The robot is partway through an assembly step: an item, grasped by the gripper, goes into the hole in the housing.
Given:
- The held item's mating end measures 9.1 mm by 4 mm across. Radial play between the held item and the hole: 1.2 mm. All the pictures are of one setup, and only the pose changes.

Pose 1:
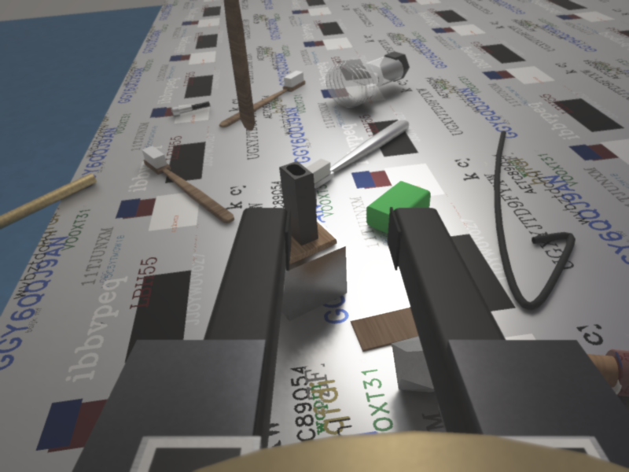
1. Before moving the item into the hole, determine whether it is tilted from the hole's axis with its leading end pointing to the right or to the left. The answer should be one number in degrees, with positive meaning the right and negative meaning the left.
-1

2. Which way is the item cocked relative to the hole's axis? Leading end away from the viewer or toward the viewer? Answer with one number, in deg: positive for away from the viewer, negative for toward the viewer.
8

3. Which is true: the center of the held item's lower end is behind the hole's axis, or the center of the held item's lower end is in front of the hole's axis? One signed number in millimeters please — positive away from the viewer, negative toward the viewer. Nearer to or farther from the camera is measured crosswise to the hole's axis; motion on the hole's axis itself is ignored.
23.1

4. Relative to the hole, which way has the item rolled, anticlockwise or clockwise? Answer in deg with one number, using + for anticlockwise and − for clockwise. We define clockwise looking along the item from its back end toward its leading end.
12

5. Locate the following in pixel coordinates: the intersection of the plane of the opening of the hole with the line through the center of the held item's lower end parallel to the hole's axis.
(252, 151)

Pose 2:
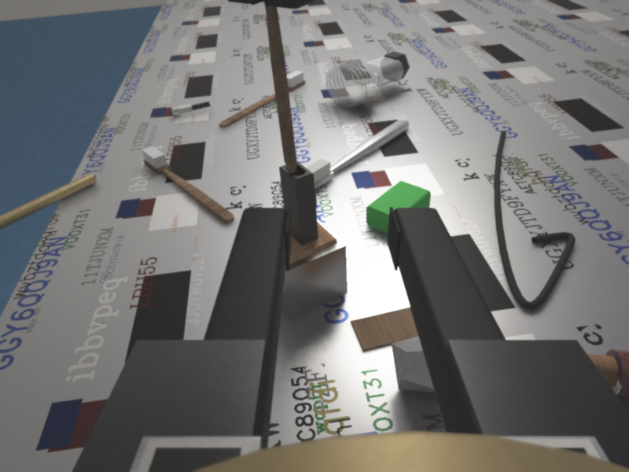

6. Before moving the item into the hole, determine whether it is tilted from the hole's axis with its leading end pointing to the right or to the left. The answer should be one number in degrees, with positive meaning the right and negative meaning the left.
1

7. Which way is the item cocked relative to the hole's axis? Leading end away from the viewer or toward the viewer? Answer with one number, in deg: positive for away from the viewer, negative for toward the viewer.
-3

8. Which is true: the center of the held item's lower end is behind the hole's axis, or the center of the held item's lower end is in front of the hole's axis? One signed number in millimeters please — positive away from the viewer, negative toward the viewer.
-1.9

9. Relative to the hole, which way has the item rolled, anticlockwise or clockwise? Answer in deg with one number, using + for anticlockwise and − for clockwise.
-6

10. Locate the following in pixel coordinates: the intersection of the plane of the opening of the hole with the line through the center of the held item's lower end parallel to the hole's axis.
(291, 172)

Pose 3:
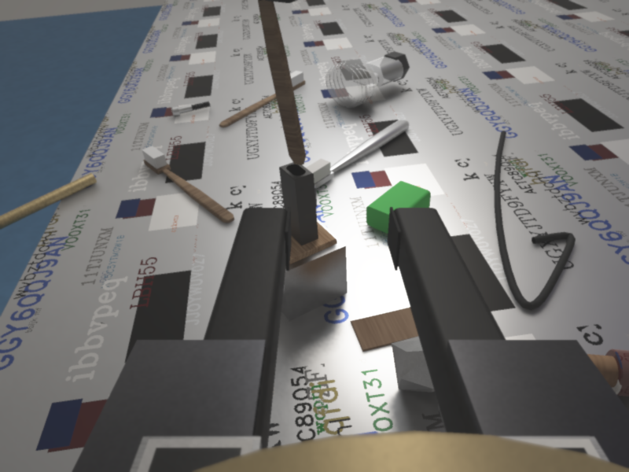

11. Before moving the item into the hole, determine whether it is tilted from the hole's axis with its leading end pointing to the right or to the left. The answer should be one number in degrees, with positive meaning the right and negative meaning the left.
6

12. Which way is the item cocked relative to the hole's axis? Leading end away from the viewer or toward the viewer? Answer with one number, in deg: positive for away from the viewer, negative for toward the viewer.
-3

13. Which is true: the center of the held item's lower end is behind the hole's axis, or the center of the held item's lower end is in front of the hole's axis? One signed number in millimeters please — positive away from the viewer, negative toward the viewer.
0.3

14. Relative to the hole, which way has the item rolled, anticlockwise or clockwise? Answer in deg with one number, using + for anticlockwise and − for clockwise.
21

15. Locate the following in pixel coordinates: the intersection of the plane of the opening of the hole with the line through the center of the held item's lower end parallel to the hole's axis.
(299, 169)

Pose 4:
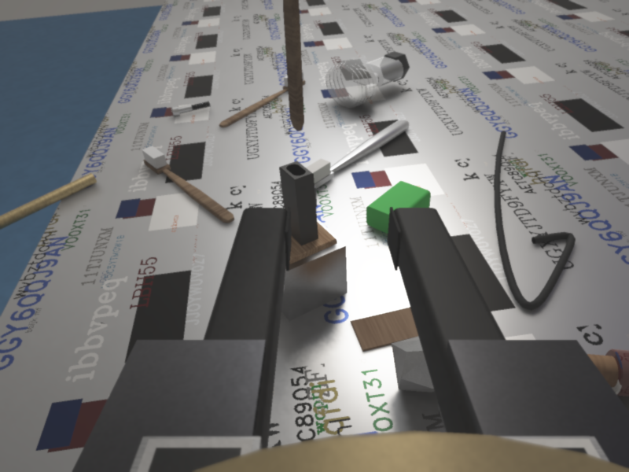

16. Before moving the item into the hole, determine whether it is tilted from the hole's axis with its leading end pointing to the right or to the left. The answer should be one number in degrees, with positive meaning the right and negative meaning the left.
-2

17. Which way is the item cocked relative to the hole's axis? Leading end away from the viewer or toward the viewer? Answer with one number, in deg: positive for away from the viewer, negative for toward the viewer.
0

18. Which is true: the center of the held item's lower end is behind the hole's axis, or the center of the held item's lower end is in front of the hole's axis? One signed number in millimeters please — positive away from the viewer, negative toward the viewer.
1.2

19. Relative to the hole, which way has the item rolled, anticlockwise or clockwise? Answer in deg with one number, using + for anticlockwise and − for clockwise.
-3

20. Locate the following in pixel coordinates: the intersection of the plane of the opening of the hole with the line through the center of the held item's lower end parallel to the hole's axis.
(301, 168)

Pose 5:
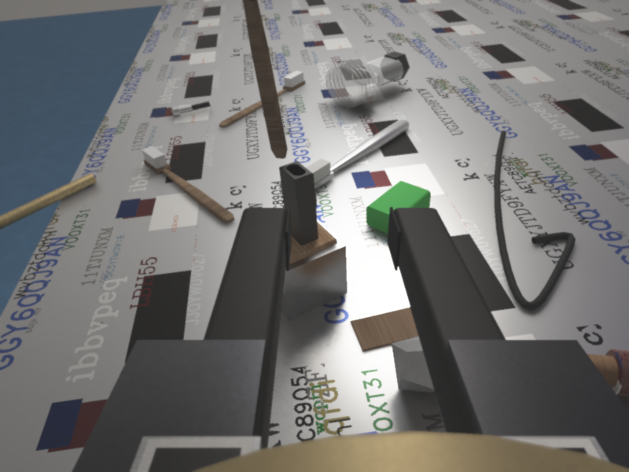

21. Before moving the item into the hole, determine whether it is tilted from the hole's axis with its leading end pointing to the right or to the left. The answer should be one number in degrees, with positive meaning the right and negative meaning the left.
4

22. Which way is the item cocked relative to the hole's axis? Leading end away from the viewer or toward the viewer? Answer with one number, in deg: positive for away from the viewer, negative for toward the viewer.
-11

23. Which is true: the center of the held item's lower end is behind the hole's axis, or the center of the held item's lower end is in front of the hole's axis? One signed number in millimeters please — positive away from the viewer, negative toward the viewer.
8.2

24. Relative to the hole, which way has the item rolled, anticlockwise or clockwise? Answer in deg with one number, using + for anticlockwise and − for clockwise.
22

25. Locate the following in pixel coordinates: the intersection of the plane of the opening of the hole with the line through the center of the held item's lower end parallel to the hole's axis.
(281, 162)

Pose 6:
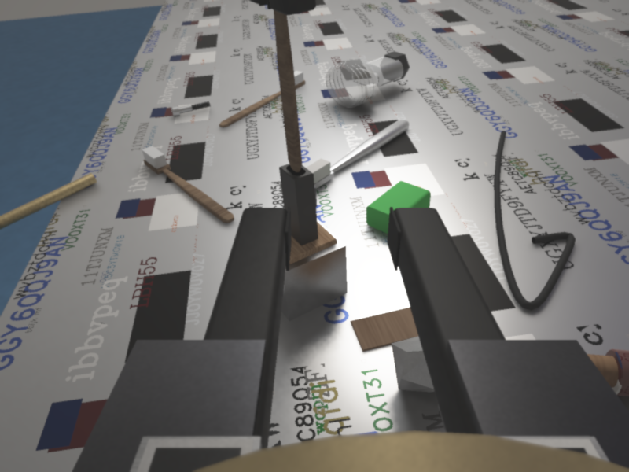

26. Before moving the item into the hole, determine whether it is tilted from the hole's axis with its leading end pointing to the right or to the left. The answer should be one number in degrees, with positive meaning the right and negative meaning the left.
0

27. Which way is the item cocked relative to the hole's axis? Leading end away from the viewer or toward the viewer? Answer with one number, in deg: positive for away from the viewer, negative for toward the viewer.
0

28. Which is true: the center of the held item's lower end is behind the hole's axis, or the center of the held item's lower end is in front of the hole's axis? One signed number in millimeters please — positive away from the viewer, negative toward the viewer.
0.0

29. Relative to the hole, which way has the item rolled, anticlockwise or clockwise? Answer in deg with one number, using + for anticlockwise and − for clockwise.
0

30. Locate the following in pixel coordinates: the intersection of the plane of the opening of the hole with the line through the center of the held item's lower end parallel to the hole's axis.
(295, 169)

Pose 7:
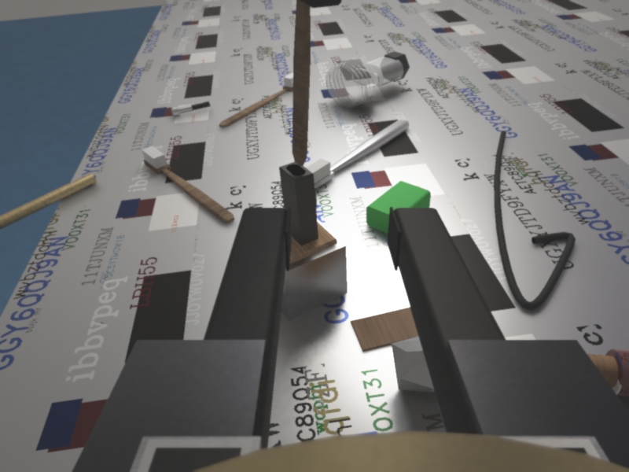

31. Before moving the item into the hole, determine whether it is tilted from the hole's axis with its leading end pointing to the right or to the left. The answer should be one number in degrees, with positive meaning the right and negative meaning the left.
-6

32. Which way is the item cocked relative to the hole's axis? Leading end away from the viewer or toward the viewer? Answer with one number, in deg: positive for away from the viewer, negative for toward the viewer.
1

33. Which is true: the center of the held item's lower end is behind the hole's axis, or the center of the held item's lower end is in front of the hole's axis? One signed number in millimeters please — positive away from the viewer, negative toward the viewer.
1.0

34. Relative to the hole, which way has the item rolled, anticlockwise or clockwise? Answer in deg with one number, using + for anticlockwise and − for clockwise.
3

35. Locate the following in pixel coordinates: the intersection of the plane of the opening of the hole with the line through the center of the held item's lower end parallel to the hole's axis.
(299, 168)

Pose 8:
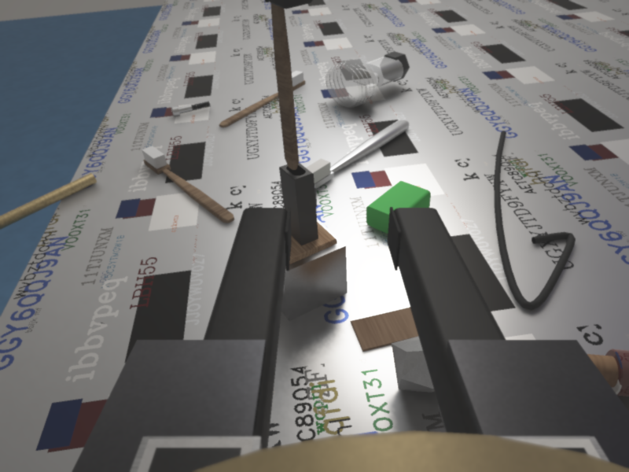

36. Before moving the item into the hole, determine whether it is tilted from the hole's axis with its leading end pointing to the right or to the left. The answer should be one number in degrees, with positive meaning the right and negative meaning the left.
-1

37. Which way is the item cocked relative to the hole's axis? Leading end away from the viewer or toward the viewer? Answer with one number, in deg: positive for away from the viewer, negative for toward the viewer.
-4

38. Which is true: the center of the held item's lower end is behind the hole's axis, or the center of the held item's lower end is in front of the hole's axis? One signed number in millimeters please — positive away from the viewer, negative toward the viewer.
-1.5

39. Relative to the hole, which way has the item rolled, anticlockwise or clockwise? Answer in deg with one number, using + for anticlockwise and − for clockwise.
1

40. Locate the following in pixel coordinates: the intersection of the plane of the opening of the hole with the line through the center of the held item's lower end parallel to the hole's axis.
(292, 171)
